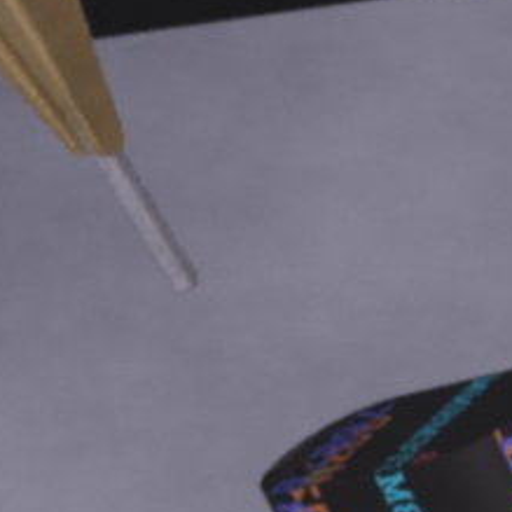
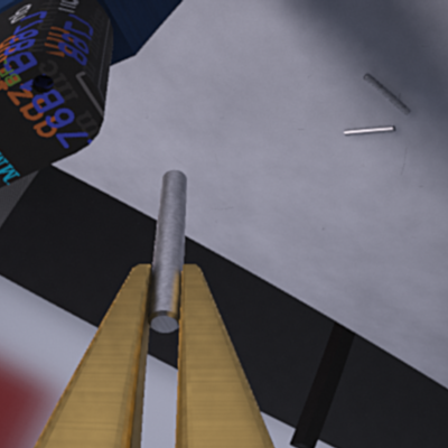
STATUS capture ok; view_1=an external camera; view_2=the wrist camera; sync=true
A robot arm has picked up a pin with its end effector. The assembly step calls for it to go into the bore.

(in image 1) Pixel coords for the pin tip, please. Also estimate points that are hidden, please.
(188, 286)
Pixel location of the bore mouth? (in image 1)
(308, 464)
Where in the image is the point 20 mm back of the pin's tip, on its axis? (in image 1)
(112, 163)
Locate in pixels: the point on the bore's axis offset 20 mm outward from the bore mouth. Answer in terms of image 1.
(240, 328)
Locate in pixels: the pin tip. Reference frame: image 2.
(174, 178)
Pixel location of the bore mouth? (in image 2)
(43, 83)
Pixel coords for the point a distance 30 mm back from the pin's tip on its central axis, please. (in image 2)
(164, 321)
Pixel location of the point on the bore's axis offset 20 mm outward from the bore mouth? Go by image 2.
(24, 147)
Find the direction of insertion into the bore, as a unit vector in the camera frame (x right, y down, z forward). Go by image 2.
[-0.08, -0.84, 0.53]
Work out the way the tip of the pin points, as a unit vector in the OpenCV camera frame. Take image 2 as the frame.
[0.00, -0.77, 0.64]
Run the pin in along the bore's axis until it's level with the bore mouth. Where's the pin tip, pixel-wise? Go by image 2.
(169, 103)
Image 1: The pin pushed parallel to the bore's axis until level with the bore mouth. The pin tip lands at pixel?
(262, 435)
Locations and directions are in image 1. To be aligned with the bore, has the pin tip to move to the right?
yes
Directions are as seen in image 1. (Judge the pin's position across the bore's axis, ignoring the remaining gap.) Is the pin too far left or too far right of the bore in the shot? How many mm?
Left, 3.7 mm
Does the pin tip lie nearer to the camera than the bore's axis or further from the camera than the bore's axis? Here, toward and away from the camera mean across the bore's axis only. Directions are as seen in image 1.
further
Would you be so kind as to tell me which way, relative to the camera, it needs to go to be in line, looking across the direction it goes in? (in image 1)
Toward the camera
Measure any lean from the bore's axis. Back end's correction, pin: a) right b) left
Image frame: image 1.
a
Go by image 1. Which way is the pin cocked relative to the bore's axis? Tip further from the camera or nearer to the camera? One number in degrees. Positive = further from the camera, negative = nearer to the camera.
7
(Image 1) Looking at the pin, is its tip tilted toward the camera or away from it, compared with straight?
away
